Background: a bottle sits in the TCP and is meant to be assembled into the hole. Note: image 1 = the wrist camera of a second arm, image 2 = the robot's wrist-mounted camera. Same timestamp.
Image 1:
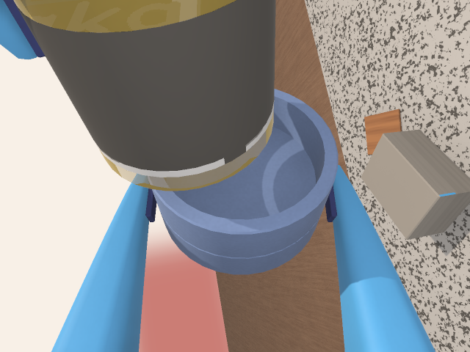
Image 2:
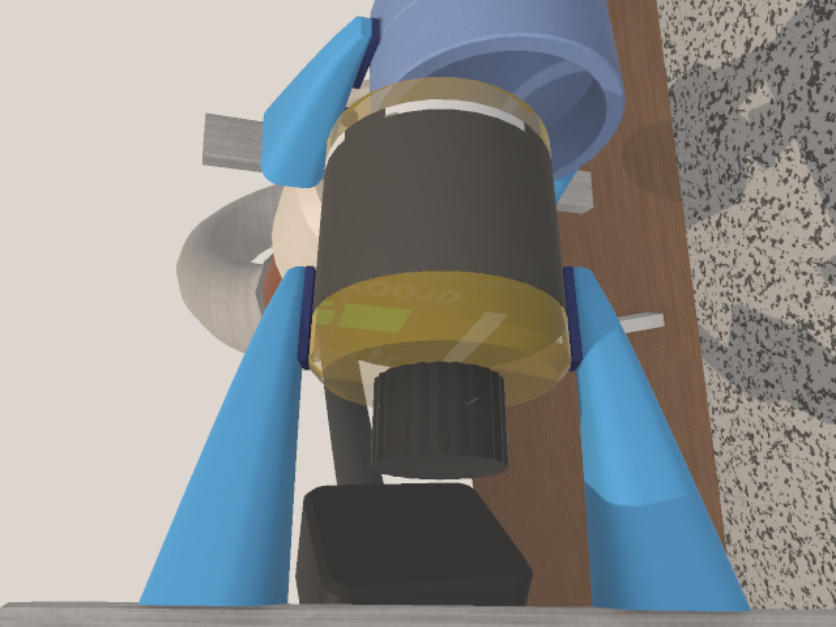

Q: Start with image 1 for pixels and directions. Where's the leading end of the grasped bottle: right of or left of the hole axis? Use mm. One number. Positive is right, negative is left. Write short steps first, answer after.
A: Leading end at (188, 127), hole at (241, 146)
Gap along the axis ≈ 6.4 mm
Pushed straight in, it lands at (191, 145)
Its miss has a component of 49.5 px left
Scale that way ≈ 4.26 px/mm
Offset = 49.5 / 4.26 = 11.6 mm
=> -11.6
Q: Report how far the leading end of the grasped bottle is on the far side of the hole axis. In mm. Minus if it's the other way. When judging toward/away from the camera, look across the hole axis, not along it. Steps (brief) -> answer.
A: Image 1: leading end at (188, 127), hole at (241, 146)
Image 2: leading end at (437, 150), hole at (495, 131)
Let g be the gap along the axis, d the offset away from image 1's camera, and s the offset to the right in image 1
s ≈ -11.6 mm
In image 1 it looks 4.1 mm out along the axis: 0.65 g + 0.76 d + 0.08 s = 4.1
In image 2 it looks 1.7 mm out along the axis: 0.8 g - 0.55 d + 0.24 s = 1.7
Solving: g = 6.4 mm, d = 1.1 mm
=> 1.1
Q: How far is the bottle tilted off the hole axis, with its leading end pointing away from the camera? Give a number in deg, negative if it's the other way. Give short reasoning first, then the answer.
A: If it were straight, the bottle would be seen about 44° from end-on
It's seen about 47° from end-on
Its back end leans 47 - 44 = 3° away from the camera, so its leading end points towards the camera
=> -3
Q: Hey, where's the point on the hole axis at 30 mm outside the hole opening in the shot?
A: (242, 28)
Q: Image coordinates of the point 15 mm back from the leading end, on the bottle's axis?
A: (173, 69)
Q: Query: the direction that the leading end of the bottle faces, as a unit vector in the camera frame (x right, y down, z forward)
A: [0.08, 0.61, 0.79]
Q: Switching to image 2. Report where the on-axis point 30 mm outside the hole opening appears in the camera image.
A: (512, 283)
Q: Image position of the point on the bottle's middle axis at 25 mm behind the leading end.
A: (438, 281)
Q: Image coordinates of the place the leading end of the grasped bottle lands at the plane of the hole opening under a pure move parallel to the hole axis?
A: (435, 119)
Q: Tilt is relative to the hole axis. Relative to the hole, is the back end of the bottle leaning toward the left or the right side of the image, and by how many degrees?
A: Toward the left side, 3 degrees
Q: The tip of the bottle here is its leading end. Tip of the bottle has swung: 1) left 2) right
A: 2
